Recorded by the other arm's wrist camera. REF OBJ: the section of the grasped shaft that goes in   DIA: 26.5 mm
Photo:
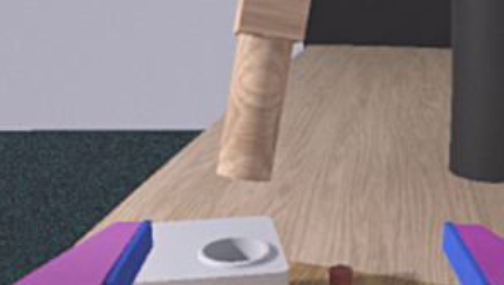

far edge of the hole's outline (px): x=234, y=237
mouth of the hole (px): x=234, y=249
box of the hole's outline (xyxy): [202, 237, 266, 262]
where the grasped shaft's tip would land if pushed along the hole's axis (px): x=246, y=246
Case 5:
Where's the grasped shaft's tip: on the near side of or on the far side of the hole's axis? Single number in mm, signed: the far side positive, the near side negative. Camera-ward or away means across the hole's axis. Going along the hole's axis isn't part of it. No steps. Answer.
3
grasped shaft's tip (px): x=243, y=176
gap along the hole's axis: 37 mm
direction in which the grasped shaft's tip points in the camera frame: [-0.17, 0.97, 0.19]
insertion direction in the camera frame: [0.01, 0.93, 0.36]
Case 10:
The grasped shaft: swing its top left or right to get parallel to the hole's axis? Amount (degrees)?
11.0° left
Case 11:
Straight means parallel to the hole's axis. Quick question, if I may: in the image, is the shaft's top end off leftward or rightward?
It is off 11.0° rightward.
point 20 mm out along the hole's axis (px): x=232, y=211
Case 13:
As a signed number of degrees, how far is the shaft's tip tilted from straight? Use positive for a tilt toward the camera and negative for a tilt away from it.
+9.1°
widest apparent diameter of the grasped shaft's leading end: 54 px
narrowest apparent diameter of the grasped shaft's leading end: 7 px
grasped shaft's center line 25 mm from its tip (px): x=251, y=125
